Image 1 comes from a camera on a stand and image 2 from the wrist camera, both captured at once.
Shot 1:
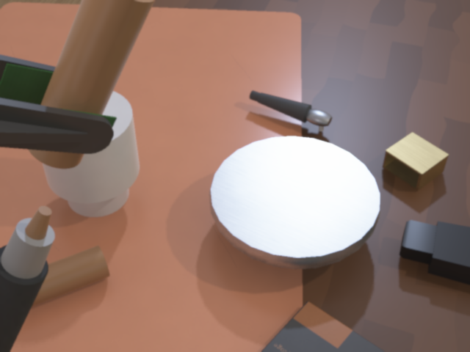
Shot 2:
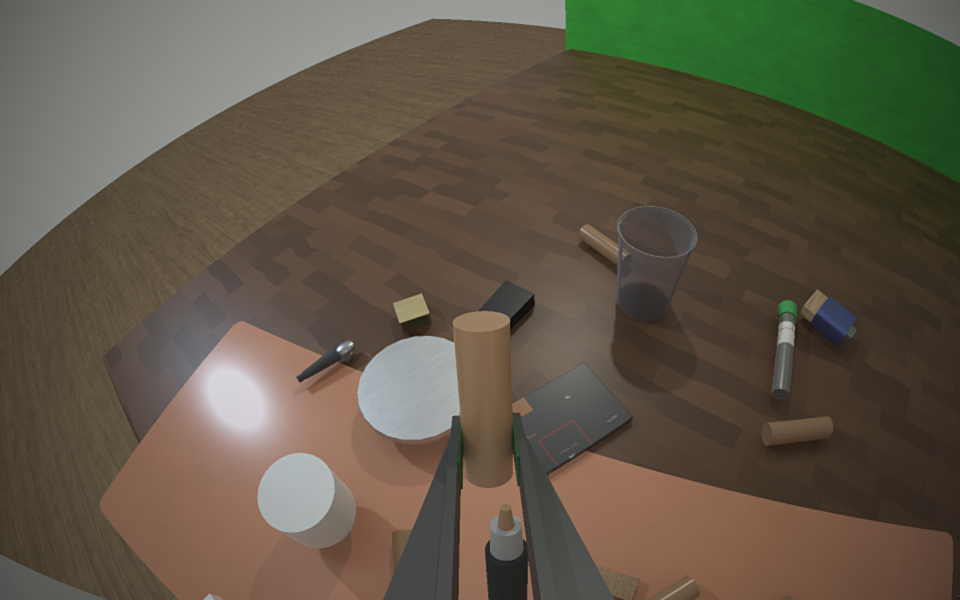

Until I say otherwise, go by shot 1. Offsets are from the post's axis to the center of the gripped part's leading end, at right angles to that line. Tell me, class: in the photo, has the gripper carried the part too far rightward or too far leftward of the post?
It has carried it too far leftward.
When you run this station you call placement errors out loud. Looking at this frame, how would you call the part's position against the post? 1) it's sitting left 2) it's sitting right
1
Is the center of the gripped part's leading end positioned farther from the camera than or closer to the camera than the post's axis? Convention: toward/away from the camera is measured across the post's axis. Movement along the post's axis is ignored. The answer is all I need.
farther
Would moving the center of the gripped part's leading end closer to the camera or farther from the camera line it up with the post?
closer
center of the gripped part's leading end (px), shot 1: (54,150)
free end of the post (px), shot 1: (45,210)
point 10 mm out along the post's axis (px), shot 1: (55,187)
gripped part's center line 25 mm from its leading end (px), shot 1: (82,84)
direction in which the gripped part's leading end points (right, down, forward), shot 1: [-0.46, 0.72, 0.52]
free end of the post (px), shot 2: (505,507)
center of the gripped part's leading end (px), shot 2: (489,472)
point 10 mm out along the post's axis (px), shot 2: (505,488)
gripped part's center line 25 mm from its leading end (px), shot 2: (486,414)
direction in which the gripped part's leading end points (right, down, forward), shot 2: [0.05, 0.95, 0.31]
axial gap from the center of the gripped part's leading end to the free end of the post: 20.1 mm
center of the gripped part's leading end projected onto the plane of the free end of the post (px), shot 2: (491,512)
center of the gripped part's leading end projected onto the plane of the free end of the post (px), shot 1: (34,197)
